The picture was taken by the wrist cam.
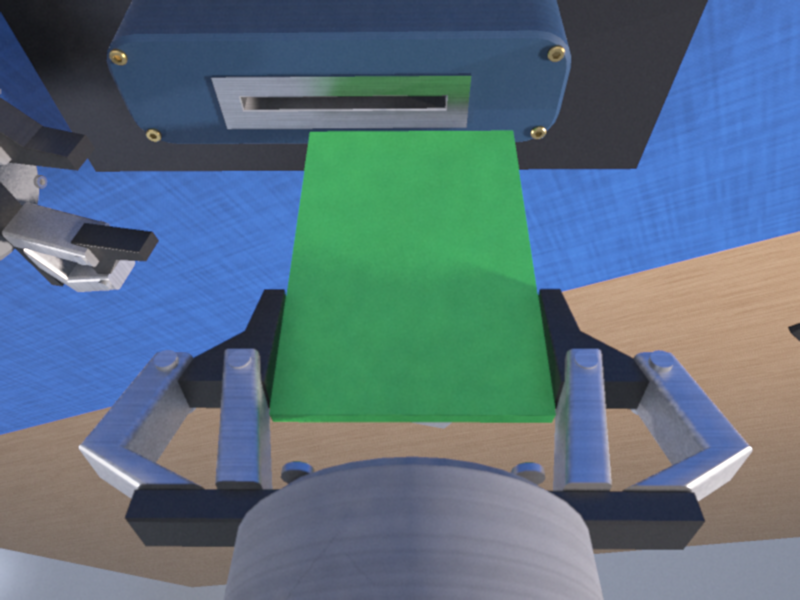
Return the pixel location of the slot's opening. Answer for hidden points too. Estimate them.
(343, 103)
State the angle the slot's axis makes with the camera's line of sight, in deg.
38°
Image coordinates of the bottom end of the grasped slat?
(411, 136)
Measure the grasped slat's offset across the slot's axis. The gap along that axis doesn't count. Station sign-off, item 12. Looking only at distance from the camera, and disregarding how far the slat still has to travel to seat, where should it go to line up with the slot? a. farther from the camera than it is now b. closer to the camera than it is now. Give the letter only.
b
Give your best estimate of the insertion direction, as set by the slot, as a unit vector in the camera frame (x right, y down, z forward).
[0.01, -0.83, 0.56]
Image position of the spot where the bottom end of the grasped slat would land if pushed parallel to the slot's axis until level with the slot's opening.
(411, 120)
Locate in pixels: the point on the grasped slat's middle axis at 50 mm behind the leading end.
(411, 270)
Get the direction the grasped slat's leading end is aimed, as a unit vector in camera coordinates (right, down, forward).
[0.01, -0.82, 0.57]
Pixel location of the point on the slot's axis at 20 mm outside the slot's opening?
(339, 149)
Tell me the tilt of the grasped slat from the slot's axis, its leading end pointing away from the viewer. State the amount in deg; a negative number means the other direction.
0
